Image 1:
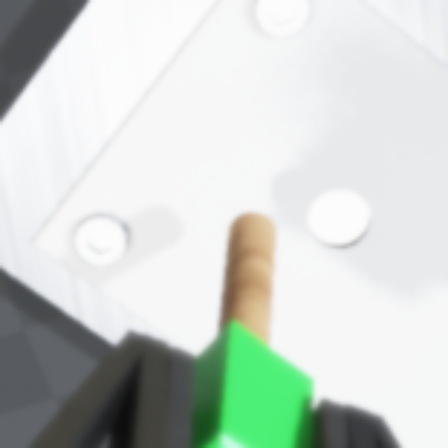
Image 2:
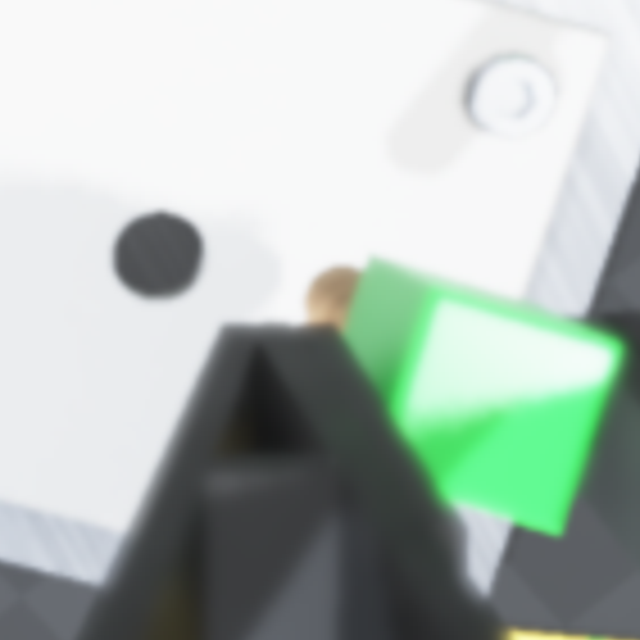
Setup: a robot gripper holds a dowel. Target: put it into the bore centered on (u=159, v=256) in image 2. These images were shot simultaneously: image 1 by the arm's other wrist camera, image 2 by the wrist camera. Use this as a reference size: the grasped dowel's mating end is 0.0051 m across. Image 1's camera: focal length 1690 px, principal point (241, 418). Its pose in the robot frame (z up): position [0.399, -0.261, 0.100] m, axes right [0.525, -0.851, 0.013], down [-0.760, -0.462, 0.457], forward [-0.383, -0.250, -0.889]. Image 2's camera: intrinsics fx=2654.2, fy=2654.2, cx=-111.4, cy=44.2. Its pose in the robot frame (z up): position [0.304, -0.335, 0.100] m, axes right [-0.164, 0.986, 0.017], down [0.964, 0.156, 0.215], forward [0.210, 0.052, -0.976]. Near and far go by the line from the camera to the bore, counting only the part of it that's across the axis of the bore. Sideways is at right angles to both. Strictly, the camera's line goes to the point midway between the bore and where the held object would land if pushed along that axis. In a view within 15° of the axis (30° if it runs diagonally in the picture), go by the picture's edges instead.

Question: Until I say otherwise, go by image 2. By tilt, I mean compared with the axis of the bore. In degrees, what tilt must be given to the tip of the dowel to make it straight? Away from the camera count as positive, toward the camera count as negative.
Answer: -10°
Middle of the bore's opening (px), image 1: (339, 220)
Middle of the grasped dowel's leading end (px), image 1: (252, 232)
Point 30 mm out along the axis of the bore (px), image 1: (360, 336)
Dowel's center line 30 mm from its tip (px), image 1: (236, 415)
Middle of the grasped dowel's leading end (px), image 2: (342, 303)
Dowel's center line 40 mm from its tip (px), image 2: (491, 406)
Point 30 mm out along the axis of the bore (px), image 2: (221, 413)
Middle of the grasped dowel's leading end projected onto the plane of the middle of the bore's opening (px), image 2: (309, 247)
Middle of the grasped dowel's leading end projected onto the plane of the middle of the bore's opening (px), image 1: (250, 191)

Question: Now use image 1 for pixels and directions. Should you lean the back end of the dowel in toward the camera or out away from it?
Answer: toward

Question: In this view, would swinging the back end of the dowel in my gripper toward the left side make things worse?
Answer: Yes

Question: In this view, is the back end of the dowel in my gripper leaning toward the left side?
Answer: Yes
